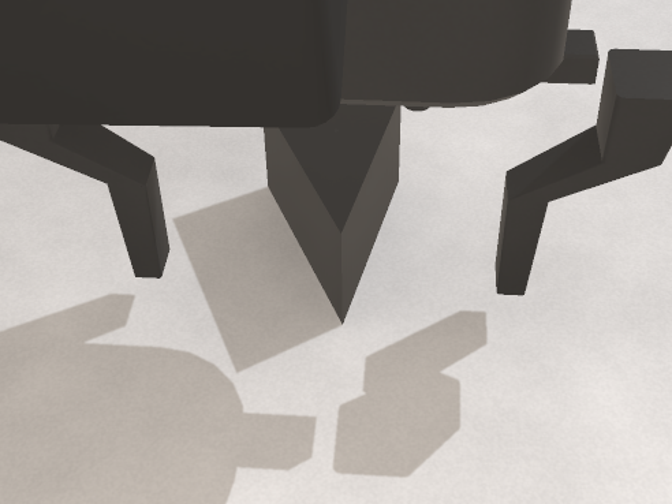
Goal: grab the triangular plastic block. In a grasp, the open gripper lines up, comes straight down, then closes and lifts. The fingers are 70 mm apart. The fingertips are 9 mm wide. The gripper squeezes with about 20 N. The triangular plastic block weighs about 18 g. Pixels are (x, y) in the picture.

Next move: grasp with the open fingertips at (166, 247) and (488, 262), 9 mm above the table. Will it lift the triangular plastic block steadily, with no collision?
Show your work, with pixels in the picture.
Way in: clear.
The fingers overlap it by 18 mm from their tips.
Width at the pads: 10 mm
Once gripped, the pads press on it about 20° from head-on.
Weight: about 18 g
Center of mass: (335, 183), 19 mm horizontally from the middle of where it's gripped
The pads can hold that.
Answer: Yes
